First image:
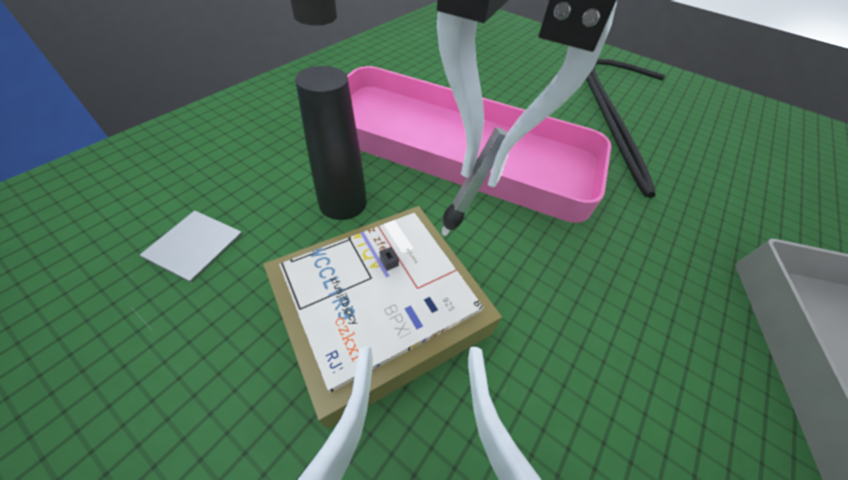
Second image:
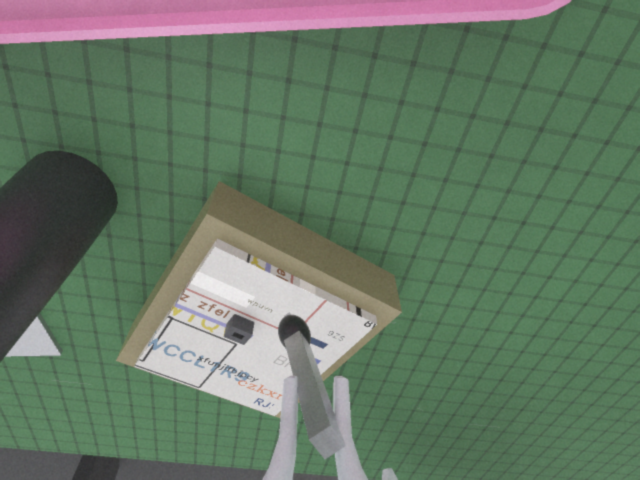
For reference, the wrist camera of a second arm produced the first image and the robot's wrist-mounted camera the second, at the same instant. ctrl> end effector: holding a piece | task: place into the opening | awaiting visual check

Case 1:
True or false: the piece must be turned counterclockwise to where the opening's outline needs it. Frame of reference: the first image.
True
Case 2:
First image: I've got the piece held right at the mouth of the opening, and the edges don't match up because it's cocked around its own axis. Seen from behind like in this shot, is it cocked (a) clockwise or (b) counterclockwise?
a
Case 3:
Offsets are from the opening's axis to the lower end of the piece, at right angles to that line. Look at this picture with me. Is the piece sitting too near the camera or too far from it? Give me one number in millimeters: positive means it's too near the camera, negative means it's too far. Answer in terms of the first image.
-11.6 mm
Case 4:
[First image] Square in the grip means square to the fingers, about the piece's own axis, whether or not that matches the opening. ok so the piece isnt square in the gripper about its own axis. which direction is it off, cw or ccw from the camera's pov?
ccw
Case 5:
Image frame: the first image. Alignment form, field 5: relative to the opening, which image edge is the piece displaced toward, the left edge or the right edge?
Right edge
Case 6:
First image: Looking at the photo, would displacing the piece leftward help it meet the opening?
Yes
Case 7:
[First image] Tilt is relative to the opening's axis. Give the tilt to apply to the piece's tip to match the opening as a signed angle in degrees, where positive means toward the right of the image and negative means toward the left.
+19°
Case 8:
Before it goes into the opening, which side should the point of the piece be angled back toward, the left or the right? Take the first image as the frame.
It should be angled back toward the right.
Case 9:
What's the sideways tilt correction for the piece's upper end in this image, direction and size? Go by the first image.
Left, 19°
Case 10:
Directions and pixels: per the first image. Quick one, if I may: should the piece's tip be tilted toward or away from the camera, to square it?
Away
